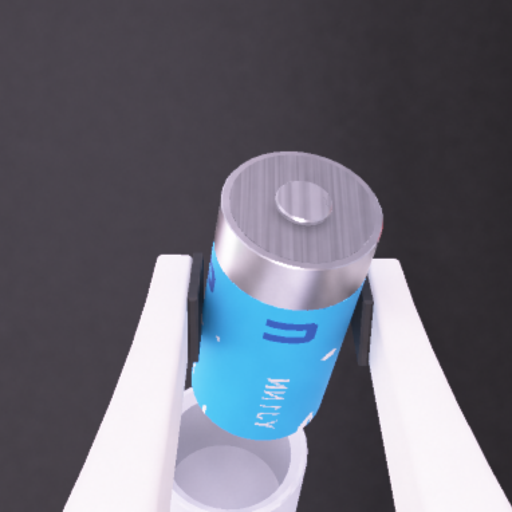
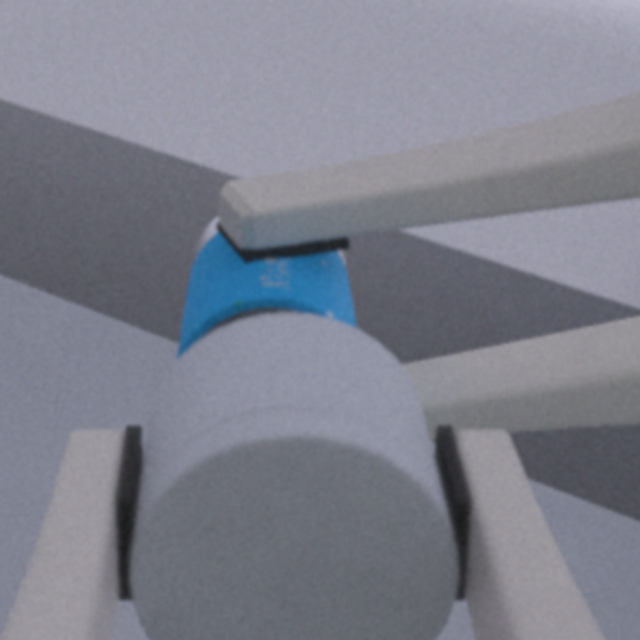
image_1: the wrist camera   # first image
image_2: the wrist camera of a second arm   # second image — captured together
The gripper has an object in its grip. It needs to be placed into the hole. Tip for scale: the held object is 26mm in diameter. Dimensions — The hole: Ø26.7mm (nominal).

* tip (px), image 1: (257, 381)
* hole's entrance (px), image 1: (229, 445)
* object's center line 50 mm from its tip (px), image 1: (302, 205)
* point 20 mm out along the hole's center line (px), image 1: (235, 391)
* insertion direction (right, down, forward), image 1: [-0.08, 0.72, 0.69]
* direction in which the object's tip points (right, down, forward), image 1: [-0.14, 0.70, 0.70]
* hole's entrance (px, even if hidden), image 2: (286, 437)
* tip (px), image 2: (269, 388)
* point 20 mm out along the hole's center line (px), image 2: (282, 365)
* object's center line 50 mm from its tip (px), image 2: (268, 272)
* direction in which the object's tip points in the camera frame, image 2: [-0.01, 0.35, -0.94]
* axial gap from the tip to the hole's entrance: 21.4 mm
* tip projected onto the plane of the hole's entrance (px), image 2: (272, 468)
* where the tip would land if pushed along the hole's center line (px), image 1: (249, 439)
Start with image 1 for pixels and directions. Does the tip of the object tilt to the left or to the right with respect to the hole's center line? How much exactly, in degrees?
left, 4 deg
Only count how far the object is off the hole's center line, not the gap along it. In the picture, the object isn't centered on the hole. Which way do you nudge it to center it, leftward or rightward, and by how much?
Leftward, 4.1 mm
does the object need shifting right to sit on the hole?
no
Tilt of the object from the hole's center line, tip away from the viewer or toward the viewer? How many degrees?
0 deg
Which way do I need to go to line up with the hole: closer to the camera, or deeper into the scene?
Closer to the camera.
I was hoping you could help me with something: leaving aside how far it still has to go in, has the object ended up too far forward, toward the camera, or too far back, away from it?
back
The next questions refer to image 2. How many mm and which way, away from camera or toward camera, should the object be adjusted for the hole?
4.1 mm toward the camera.
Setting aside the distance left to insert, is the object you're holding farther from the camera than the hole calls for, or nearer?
Farther
